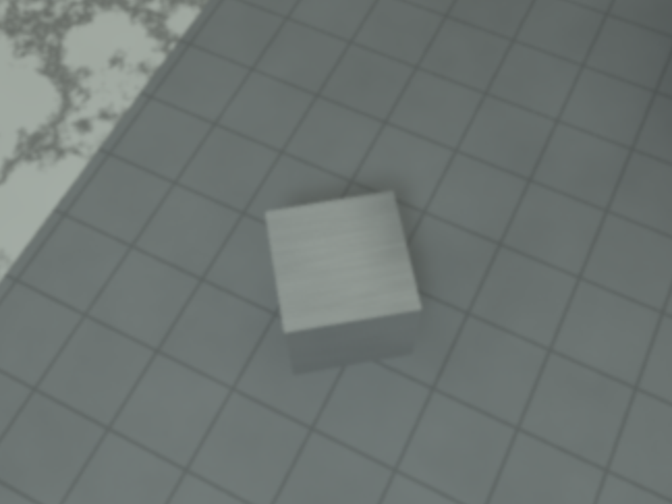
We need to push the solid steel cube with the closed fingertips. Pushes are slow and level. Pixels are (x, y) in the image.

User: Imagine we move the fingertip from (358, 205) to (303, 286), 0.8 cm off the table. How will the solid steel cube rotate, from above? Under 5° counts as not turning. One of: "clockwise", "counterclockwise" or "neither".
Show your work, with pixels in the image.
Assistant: In the image, it goes mostly down.
The center of mass is at (341, 285). Projected to the push's height, it's at (342, 302).
The push's line passes left of the center of mass.
Pushing down, left of the center of mass, turns it counterclockwise.
Answer: counterclockwise
